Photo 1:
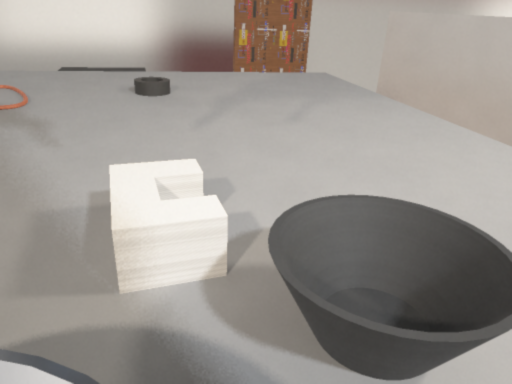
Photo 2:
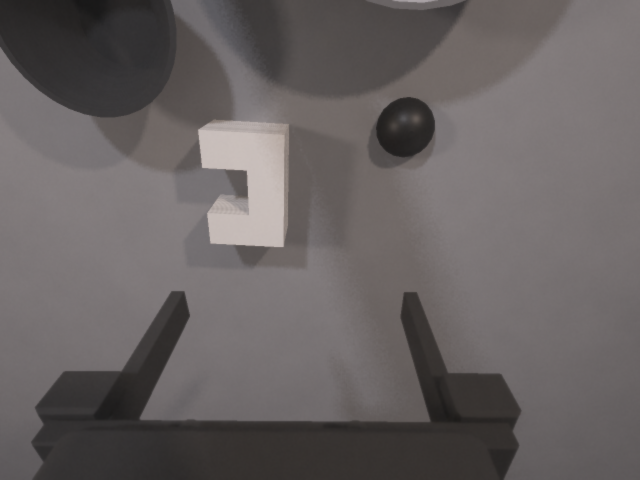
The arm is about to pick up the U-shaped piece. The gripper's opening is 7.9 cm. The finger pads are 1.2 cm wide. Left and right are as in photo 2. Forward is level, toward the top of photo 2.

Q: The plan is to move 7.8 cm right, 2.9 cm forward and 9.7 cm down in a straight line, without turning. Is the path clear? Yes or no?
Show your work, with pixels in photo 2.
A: Path of the gripper's tip: (294, 303) to (441, 156)
Height above the table: 14.9 cm to 5.2 cm
Nothing is in the way.
Answer: Yes
